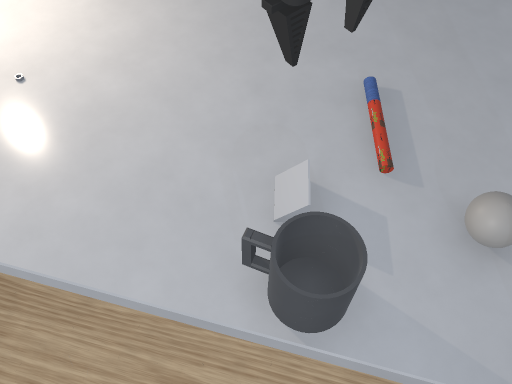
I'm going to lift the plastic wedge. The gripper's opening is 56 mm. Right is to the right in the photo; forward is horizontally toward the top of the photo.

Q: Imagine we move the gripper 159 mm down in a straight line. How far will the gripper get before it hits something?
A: All the way
